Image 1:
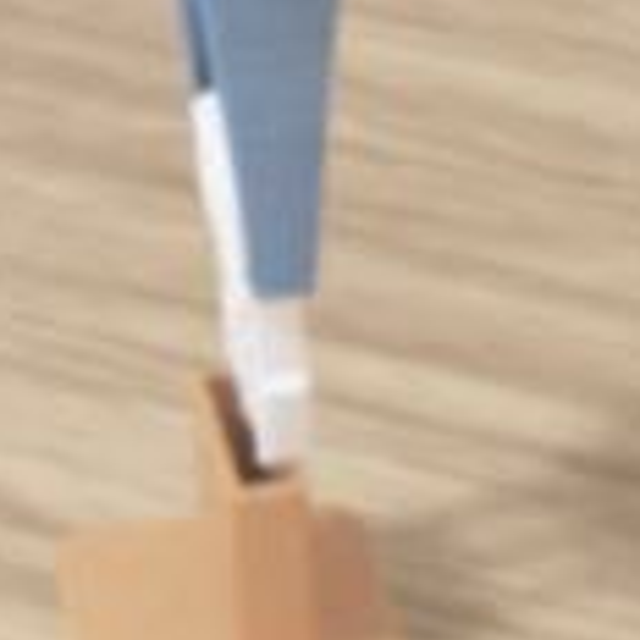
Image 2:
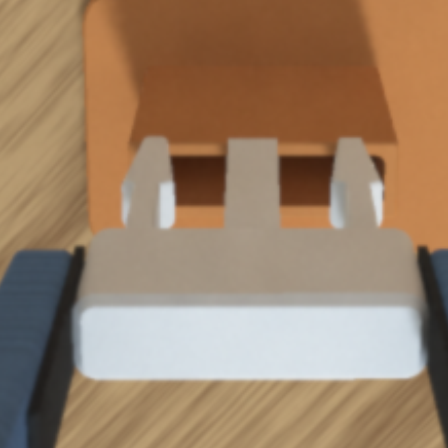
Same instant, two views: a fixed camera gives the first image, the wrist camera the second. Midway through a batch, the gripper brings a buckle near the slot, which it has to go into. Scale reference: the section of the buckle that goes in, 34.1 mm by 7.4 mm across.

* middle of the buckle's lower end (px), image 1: (271, 409)
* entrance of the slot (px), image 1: (247, 428)
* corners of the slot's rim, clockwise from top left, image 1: (203, 376), (256, 370), (293, 482), (238, 489)
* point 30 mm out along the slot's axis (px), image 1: (234, 245)
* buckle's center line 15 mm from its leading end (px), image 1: (263, 319)
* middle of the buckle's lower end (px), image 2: (252, 161)
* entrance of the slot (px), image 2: (263, 181)
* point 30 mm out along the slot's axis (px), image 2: (265, 293)
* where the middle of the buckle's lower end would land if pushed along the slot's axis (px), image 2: (252, 156)
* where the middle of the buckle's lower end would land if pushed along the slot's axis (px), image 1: (272, 420)
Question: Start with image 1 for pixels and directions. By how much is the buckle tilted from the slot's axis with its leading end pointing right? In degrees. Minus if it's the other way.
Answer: 1
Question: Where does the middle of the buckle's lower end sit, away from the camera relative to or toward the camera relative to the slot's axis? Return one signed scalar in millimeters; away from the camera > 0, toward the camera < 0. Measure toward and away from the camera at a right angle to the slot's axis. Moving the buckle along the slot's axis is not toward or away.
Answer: 2.0
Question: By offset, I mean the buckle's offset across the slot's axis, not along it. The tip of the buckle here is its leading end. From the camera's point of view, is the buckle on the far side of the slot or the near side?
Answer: The far side
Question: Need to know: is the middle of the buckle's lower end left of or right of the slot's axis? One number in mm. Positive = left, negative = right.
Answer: -3.7
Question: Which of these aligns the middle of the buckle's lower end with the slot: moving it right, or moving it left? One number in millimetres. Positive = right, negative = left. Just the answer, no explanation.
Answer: -3.7
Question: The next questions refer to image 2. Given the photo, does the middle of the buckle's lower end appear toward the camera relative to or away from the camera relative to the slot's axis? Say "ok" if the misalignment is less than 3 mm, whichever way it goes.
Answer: toward
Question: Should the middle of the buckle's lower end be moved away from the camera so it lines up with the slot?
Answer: yes
